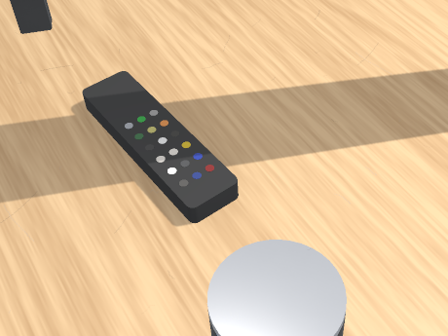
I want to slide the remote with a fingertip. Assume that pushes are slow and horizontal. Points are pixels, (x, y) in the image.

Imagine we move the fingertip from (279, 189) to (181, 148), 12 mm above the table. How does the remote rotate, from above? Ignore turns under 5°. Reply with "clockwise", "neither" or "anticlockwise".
clockwise
